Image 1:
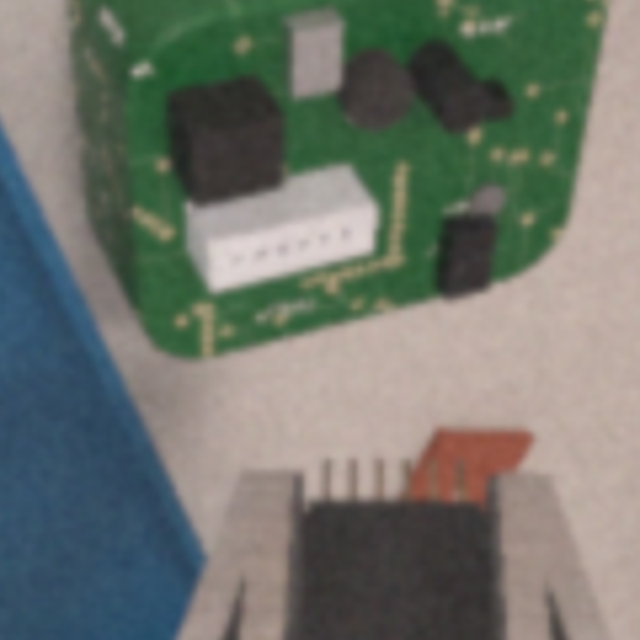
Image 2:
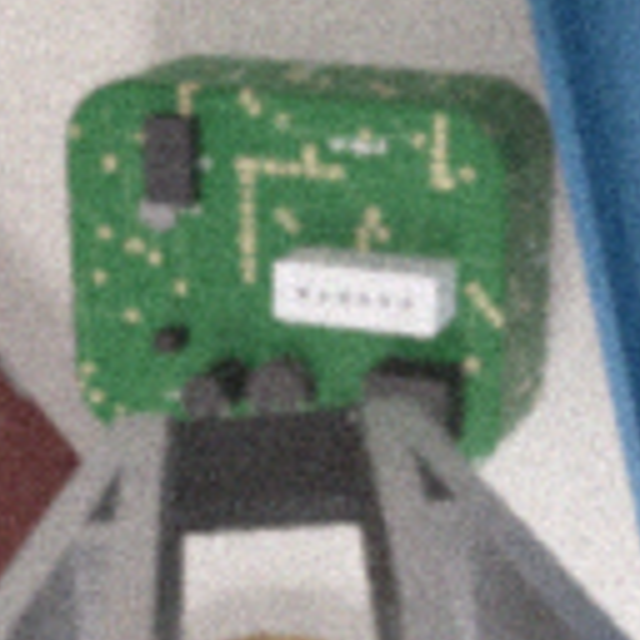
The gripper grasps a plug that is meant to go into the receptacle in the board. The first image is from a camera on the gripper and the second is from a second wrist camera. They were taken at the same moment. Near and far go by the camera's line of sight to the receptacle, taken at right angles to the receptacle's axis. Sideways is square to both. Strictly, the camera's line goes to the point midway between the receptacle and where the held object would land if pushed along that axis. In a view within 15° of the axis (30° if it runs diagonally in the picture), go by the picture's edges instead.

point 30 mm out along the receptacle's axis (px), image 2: [247, 376]
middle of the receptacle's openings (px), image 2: [353, 298]
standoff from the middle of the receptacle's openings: 34.0 mm

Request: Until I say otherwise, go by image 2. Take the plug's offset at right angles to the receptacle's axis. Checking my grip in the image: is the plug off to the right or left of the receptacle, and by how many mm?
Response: Right, 3.5 mm
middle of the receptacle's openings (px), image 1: [293, 247]
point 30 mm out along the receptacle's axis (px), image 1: [408, 433]

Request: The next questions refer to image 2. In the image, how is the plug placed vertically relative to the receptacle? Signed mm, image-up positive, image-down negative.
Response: -1.4 mm
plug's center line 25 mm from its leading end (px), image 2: [270, 508]

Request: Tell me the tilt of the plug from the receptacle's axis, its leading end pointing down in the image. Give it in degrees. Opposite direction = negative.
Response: -1.6
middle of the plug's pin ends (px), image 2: [263, 405]
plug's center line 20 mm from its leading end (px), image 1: [393, 622]
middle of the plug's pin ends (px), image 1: [394, 461]
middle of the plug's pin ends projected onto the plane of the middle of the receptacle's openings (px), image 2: [382, 313]
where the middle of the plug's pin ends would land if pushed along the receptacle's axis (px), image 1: [263, 245]

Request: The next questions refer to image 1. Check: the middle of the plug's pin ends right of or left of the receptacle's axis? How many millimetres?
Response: left, 2.6 mm

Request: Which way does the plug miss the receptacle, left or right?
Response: left
